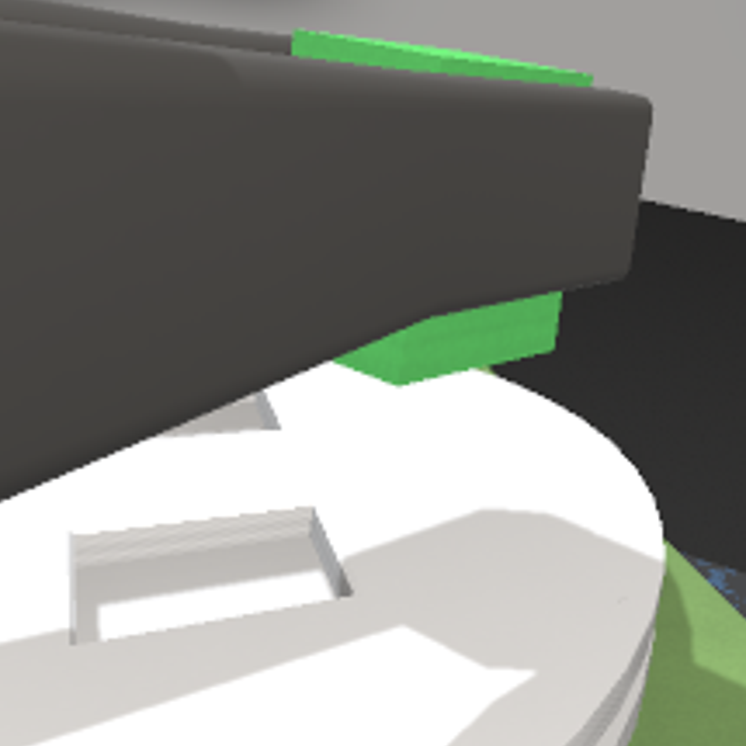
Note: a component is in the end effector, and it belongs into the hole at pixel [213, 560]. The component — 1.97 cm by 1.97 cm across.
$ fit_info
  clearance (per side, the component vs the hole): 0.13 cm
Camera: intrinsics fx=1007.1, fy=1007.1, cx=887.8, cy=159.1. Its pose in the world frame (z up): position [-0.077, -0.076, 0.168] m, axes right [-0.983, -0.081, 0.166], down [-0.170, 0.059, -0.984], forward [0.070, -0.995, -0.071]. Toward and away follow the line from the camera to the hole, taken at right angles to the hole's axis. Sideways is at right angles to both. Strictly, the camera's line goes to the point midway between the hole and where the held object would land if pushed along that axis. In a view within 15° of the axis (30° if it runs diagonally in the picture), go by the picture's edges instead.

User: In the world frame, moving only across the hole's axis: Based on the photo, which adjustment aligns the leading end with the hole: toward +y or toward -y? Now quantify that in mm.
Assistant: +y, 2 mm

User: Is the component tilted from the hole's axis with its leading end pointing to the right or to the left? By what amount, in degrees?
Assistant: 0°

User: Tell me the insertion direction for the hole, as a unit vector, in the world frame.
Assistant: [0.00, 0.00, -1.00]

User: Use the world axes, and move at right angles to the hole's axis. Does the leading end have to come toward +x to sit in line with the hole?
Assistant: Yes

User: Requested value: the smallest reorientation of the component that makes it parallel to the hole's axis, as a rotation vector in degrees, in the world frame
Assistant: [0, 0, 0]

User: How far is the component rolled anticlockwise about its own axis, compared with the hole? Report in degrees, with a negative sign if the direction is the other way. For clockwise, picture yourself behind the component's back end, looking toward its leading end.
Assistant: 26

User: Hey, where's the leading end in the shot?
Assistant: [412, 342]

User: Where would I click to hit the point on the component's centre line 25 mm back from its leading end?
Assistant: [444, 102]

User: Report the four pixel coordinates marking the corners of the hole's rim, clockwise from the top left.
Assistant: [74, 529], [313, 500], [355, 592], [77, 641]

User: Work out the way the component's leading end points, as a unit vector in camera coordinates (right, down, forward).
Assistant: [-0.16, 0.98, 0.07]

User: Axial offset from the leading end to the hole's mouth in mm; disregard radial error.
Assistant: 26 mm

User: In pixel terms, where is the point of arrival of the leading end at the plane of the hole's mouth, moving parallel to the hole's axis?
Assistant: [379, 582]

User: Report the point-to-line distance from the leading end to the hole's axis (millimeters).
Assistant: 17 mm
